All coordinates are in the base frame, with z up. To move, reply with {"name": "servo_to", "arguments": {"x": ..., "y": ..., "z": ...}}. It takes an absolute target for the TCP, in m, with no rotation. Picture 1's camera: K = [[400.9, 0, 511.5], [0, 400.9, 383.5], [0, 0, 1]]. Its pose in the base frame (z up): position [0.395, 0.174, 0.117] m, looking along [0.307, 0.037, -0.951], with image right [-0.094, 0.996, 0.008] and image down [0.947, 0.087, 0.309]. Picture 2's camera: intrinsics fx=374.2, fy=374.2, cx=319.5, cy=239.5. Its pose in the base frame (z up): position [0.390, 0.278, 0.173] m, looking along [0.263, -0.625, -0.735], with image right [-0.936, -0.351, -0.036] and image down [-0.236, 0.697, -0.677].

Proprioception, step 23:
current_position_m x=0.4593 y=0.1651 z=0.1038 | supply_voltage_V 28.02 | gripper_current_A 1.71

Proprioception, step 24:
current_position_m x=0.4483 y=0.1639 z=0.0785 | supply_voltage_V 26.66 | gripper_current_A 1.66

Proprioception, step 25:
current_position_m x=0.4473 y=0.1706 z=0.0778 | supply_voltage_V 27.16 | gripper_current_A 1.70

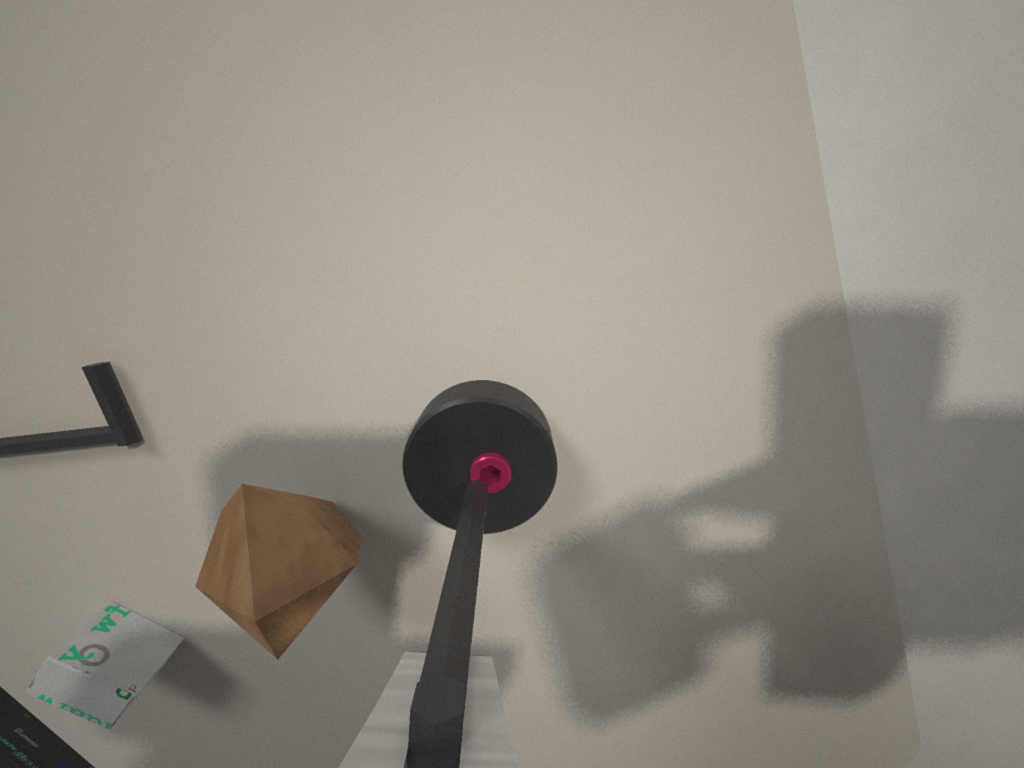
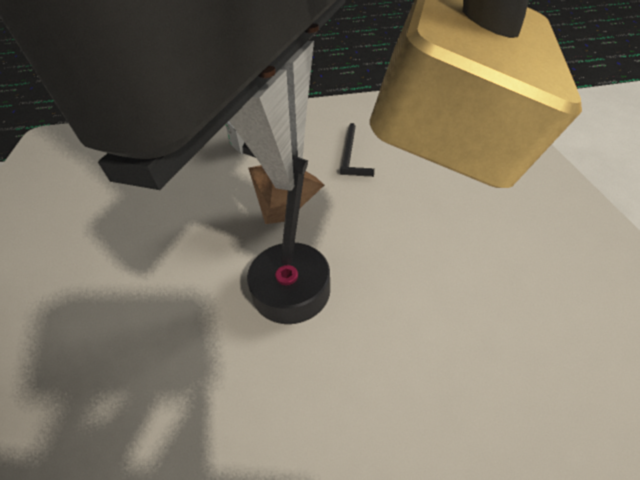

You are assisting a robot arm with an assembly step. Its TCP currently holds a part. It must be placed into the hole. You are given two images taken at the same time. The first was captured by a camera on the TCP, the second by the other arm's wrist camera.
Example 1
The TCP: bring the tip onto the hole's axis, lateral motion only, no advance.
{"name": "servo_to", "arguments": {"x": 0.4465, "y": 0.1736, "z": 0.0778}}
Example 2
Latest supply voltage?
27.16 V
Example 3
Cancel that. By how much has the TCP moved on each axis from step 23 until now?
x=-0.0120 y=0.0055 z=-0.0260
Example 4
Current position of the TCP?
x=0.4473 y=0.1706 z=0.0778
